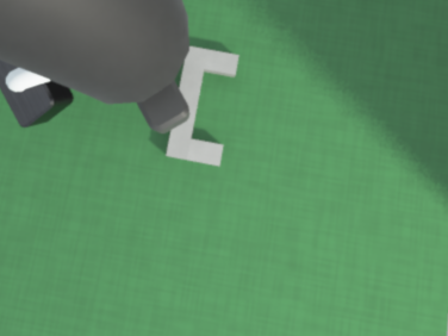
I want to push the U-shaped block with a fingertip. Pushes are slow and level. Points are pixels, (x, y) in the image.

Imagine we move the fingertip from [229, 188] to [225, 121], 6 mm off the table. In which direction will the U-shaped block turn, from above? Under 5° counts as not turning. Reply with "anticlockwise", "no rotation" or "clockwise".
no rotation
